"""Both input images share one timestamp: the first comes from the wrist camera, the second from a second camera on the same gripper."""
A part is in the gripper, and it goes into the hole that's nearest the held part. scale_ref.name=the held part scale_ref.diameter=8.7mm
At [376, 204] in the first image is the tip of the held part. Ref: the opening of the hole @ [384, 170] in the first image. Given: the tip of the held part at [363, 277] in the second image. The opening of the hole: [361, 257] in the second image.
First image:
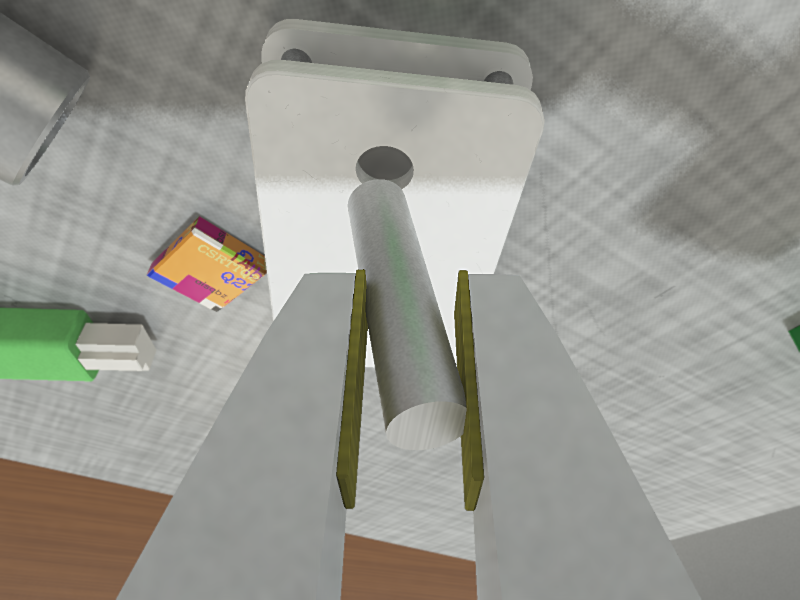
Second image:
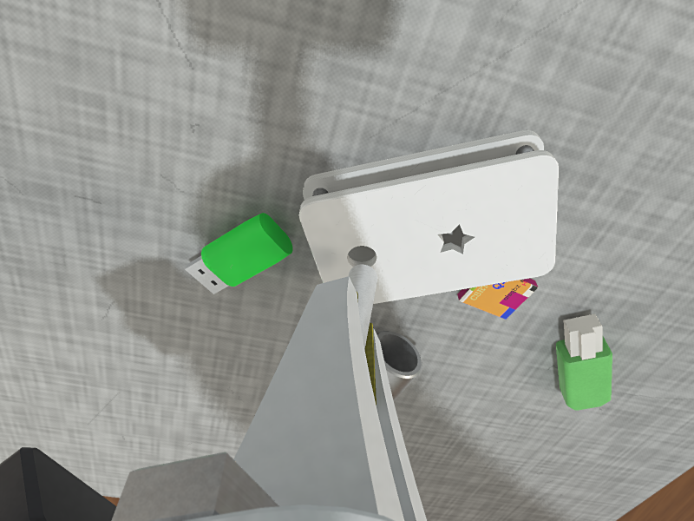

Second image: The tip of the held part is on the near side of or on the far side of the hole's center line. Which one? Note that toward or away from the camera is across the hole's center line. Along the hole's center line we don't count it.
far side

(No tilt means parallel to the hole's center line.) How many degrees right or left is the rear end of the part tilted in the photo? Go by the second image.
8° left.

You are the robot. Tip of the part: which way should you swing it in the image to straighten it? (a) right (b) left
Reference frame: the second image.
b

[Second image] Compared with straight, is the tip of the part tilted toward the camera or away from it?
The tip is tilted 9° away from the camera.
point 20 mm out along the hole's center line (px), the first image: [378, 263]
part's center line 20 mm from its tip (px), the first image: [399, 299]
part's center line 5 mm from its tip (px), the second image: [360, 286]
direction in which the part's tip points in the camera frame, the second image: [0.15, -0.49, 0.86]
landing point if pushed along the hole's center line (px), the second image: [362, 259]
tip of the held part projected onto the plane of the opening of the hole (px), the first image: [379, 170]
